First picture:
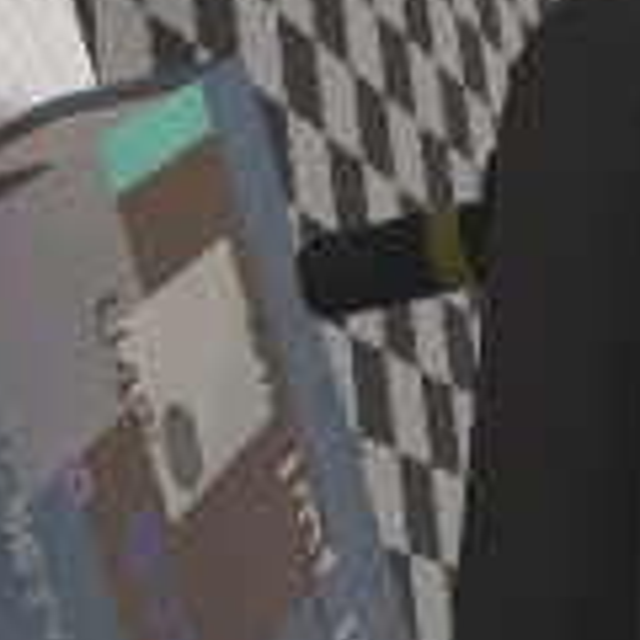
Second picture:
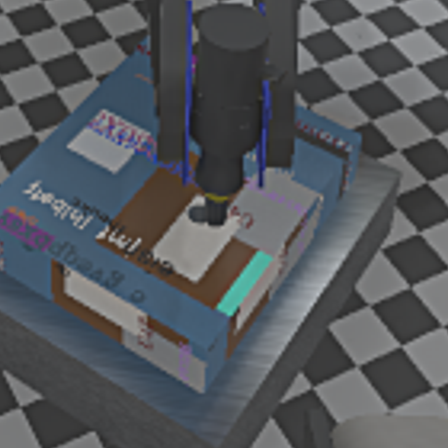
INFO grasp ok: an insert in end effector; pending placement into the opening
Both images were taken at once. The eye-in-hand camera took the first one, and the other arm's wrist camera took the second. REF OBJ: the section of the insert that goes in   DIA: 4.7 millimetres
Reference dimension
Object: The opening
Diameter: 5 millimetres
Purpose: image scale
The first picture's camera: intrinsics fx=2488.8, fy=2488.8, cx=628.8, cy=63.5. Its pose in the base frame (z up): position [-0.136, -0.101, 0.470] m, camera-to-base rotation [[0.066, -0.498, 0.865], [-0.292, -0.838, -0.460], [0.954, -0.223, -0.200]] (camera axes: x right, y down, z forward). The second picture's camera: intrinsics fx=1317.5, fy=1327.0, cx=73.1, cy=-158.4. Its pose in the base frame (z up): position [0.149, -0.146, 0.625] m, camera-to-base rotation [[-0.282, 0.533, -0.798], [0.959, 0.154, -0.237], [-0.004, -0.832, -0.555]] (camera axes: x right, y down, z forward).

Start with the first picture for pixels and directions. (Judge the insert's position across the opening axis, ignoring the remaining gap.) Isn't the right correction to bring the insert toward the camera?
Yes
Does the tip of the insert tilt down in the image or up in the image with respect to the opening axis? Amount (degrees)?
0.4° down
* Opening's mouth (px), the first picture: [182, 446]
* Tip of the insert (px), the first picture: [311, 281]
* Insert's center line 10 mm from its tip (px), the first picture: [480, 242]
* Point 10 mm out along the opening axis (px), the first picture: [353, 411]
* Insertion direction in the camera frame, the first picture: [-0.95, 0.22, 0.20]
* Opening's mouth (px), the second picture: [199, 213]
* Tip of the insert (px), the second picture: [214, 219]
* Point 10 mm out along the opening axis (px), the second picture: [202, 179]
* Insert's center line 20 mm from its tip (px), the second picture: [222, 146]
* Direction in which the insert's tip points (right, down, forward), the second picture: [-0.01, 0.83, 0.55]
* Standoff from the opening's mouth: 7.7 mm
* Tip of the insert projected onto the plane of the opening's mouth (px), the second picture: [212, 246]
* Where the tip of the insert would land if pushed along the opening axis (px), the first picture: [183, 309]
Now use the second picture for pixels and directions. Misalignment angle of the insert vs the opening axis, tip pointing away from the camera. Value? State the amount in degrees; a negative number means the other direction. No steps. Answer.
-0.4
